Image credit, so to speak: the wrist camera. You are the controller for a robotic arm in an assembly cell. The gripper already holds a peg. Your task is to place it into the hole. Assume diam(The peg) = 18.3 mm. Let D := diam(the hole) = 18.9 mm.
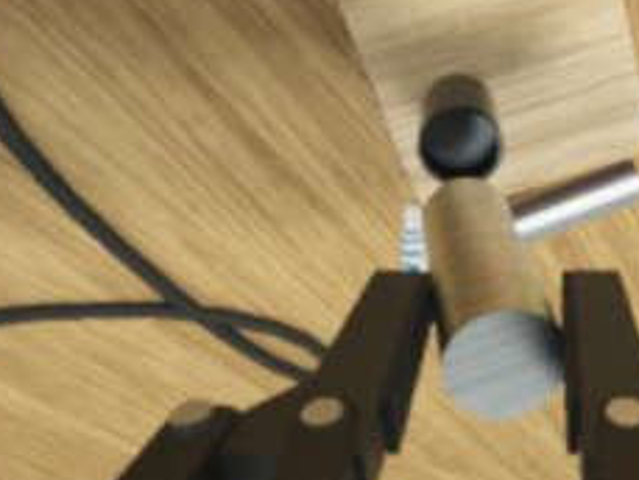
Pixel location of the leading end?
(465, 219)
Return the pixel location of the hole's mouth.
(461, 148)
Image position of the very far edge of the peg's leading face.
(468, 258)
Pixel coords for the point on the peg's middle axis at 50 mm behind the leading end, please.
(504, 357)
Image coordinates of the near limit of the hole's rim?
(458, 111)
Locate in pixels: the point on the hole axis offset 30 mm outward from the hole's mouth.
(464, 194)
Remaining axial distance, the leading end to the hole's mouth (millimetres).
34.2 mm
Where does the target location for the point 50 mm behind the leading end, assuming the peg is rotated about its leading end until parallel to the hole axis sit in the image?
(474, 363)
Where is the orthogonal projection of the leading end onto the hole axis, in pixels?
(464, 202)
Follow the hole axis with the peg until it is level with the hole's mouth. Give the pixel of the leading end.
(462, 163)
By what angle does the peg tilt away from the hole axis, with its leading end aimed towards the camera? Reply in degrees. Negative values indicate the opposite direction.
-1
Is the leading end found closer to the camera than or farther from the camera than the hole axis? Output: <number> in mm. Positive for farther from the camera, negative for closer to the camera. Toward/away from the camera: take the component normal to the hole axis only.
3.9
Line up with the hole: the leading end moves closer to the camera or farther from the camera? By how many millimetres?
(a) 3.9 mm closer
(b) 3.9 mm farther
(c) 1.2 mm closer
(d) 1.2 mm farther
a
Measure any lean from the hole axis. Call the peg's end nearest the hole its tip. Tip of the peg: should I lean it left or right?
Right.
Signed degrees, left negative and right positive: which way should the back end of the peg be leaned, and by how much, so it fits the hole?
-5°
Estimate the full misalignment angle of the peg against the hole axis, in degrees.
5 degrees
